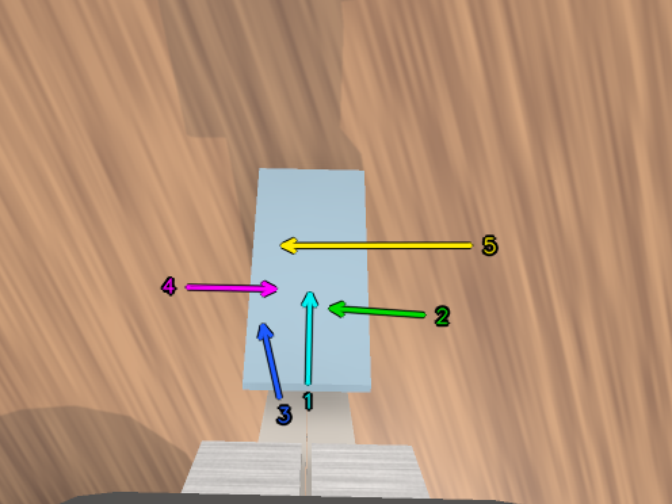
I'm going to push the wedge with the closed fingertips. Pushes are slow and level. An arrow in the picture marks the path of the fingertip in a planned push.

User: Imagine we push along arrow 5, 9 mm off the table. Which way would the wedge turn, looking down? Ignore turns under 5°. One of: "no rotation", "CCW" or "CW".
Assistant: CCW
